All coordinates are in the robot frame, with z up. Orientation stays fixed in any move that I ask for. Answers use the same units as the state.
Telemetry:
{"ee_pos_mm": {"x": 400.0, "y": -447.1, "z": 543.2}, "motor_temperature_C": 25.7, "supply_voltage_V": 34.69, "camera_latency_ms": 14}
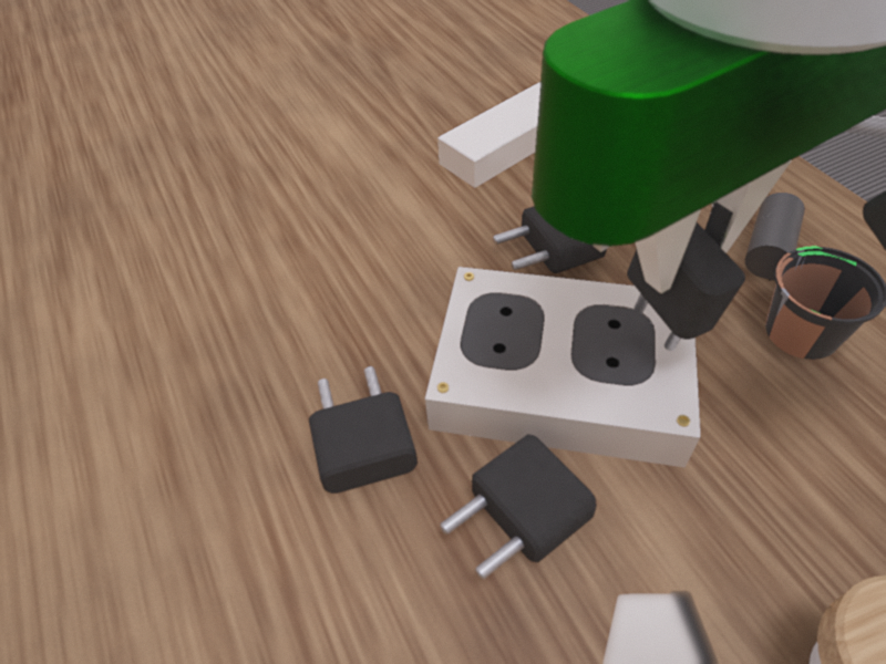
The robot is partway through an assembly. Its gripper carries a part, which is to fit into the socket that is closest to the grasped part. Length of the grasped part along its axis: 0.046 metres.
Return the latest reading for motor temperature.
25.7 C
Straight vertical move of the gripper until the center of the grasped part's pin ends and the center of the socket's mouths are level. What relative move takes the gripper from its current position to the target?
{"x": 0.0, "y": 0.0, "z": -6.3}
